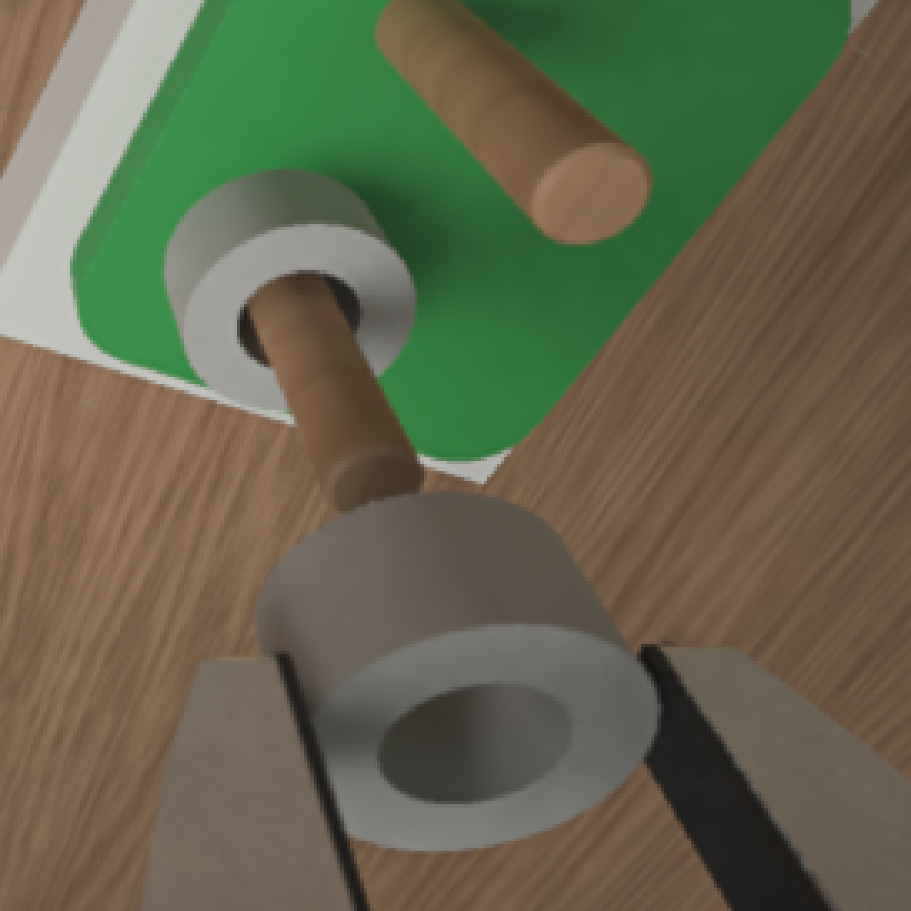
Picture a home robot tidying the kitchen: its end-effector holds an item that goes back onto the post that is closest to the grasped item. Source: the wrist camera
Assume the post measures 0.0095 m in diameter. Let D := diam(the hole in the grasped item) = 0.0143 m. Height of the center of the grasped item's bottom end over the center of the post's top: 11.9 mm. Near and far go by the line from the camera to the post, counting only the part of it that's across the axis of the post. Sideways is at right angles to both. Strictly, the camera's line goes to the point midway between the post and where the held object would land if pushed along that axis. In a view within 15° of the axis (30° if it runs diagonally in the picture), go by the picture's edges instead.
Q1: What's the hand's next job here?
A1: It's lined up and straight, so guide it straight on.
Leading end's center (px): x=411, y=603
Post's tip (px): x=376, y=488
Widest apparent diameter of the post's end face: 90 px
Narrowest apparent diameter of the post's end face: 62 px
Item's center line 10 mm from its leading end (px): x=461, y=716
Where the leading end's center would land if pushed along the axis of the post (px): x=362, y=495
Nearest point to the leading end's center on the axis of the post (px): x=427, y=595
